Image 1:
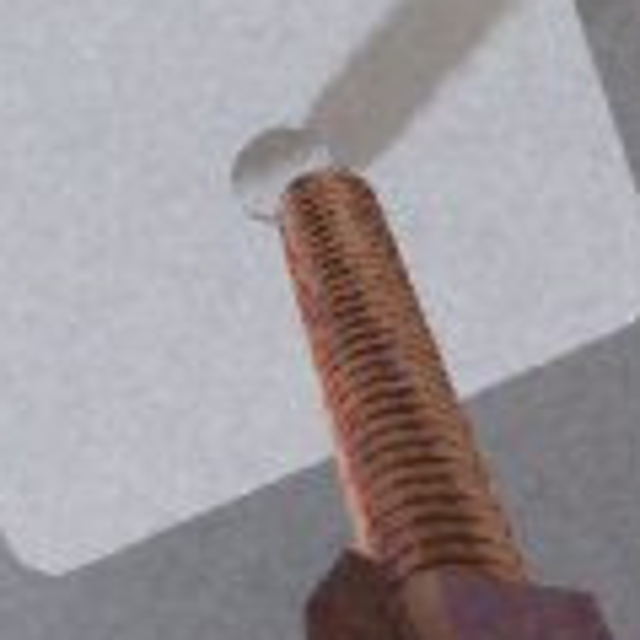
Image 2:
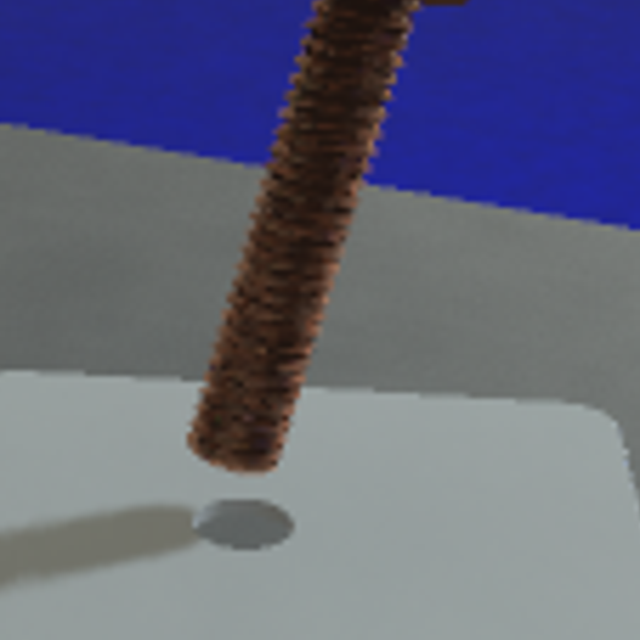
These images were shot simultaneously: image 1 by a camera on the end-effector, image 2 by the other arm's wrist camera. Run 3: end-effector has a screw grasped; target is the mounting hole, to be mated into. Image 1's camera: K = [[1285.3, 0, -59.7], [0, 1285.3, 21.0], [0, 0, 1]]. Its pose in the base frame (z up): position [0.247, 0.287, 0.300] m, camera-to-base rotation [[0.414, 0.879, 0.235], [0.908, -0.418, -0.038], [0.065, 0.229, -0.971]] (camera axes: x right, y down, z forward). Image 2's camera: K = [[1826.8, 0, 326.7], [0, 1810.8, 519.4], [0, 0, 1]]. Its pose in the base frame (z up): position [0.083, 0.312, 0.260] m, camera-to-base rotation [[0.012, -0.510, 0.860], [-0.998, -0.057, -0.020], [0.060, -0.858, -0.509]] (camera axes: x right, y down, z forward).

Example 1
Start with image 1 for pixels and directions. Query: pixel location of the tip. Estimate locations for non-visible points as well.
(326, 209)
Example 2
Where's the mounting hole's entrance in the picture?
(281, 175)
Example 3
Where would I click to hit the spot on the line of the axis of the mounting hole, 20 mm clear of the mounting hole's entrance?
(325, 222)
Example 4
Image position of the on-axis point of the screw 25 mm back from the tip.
(357, 307)
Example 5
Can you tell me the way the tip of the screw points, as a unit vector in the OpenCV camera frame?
[0.10, -0.41, 0.91]
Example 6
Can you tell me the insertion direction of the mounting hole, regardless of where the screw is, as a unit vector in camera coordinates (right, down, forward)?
[-0.06, -0.23, 0.97]
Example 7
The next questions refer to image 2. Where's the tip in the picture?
(231, 454)
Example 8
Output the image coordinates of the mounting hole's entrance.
(243, 523)
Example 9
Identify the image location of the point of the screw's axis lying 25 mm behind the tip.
(273, 314)
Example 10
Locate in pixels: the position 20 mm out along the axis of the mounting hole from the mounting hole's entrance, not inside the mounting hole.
(248, 416)
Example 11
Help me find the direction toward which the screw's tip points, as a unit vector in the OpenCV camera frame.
[-0.28, 0.87, 0.40]
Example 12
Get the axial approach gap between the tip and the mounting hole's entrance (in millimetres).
11.6
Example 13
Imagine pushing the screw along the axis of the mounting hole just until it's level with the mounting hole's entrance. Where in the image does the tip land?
(229, 514)
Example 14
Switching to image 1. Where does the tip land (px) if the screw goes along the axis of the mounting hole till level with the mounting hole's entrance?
(300, 183)
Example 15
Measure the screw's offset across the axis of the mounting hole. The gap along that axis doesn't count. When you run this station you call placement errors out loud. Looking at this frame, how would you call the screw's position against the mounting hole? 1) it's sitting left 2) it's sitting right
2
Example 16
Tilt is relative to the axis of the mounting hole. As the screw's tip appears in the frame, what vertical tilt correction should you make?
Tip tilted down
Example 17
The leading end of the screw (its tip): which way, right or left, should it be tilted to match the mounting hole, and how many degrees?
Left, 9°
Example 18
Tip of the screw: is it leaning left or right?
Right.
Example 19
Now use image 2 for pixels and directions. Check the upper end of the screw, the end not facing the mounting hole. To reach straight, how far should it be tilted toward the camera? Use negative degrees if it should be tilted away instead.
6°
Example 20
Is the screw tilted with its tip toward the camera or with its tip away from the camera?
It's tilted 6° with its tip toward the camera.
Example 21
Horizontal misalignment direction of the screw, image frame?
left
